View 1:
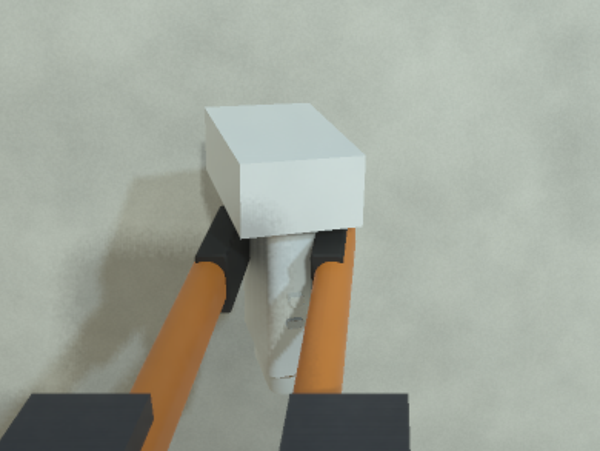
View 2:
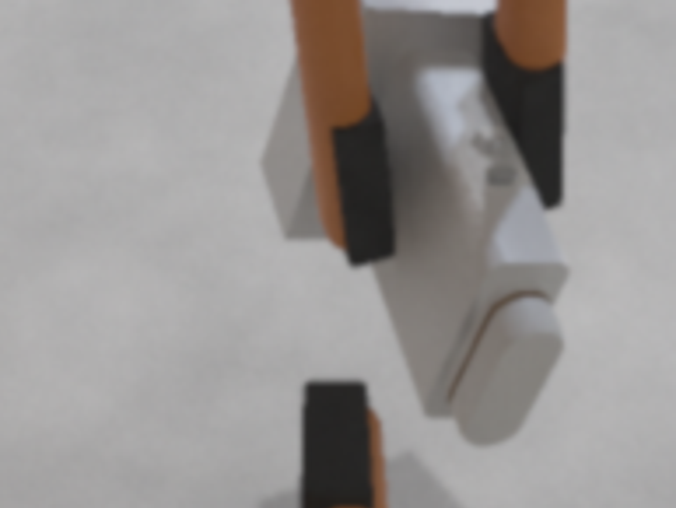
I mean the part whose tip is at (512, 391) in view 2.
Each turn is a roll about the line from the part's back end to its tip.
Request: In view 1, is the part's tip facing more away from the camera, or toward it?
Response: away
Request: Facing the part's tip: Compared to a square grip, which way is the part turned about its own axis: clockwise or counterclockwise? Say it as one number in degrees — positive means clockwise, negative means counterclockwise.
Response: 21
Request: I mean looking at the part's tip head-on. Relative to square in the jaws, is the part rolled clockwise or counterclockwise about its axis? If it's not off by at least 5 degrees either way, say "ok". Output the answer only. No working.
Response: clockwise
